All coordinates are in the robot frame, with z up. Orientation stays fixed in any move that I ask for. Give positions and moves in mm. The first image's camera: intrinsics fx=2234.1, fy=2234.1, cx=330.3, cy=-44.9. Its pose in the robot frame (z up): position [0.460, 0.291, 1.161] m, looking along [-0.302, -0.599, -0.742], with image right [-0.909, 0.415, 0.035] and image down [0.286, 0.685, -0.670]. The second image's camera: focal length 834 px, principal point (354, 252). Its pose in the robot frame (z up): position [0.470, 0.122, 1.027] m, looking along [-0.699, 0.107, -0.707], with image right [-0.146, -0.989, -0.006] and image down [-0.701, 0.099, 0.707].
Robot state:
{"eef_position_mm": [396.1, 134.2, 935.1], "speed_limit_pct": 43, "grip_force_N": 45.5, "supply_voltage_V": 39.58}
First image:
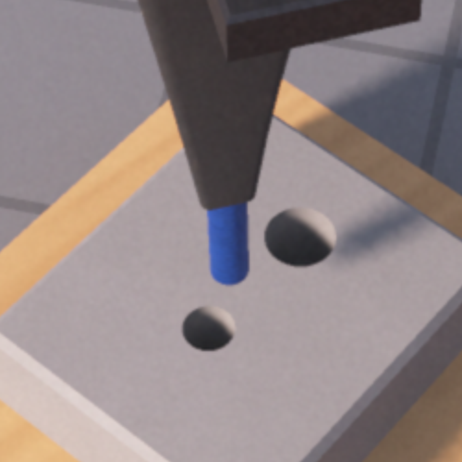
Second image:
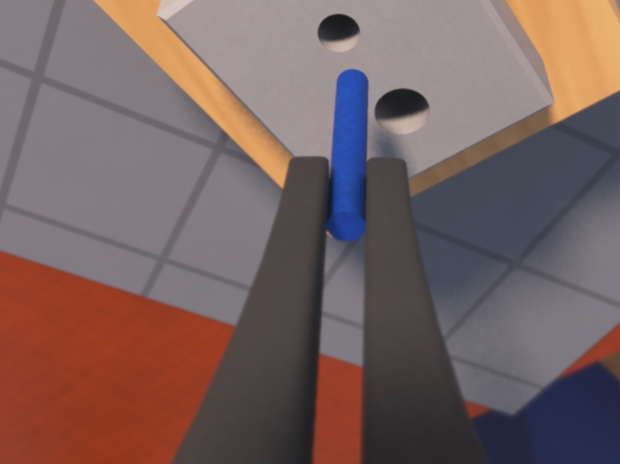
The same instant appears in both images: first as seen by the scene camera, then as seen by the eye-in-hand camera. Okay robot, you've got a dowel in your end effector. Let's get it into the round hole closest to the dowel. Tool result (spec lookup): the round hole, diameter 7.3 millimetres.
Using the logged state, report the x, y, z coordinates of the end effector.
[396.1, 134.2, 935.1]
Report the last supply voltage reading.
39.58 V
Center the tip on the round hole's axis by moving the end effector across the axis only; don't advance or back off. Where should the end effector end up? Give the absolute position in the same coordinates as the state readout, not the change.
[400.0, 136.0, 935.1]
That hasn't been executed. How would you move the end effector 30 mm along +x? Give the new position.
[426.1, 134.2, 935.1]
